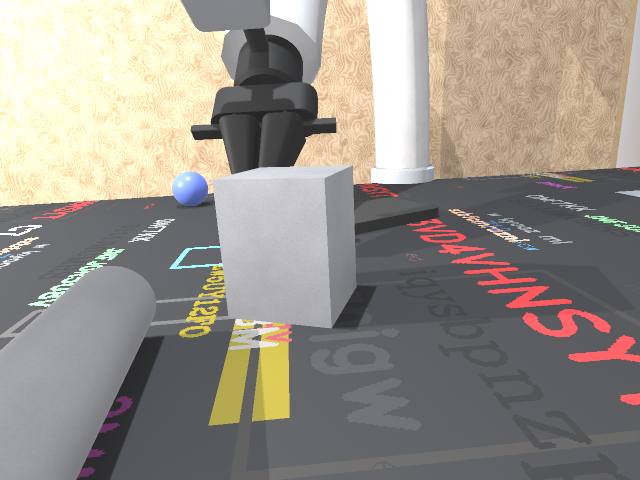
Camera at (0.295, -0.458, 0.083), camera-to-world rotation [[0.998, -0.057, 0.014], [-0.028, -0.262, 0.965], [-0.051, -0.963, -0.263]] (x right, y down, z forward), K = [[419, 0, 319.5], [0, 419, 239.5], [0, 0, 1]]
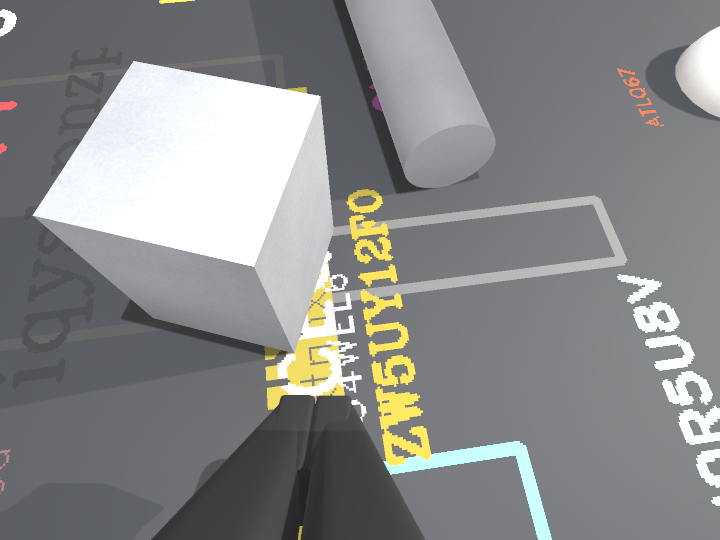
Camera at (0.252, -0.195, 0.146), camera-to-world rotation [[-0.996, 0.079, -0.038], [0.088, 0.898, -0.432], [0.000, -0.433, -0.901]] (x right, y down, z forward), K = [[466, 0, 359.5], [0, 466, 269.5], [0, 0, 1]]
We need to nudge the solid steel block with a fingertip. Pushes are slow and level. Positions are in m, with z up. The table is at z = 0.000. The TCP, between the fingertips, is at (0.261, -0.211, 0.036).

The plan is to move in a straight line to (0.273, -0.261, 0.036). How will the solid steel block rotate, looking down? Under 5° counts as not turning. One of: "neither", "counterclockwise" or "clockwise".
counterclockwise

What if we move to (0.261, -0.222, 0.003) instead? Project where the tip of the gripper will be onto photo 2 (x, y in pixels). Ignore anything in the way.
(323, 395)

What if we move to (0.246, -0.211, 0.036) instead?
(379, 415)
